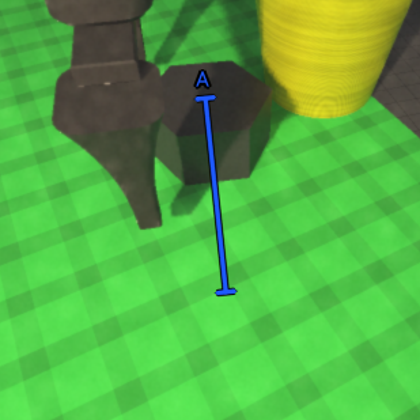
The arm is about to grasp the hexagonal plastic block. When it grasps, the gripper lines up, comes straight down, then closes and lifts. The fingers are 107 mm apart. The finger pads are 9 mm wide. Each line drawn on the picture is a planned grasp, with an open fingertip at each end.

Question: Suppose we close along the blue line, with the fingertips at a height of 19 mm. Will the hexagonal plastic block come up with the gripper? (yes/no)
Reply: no
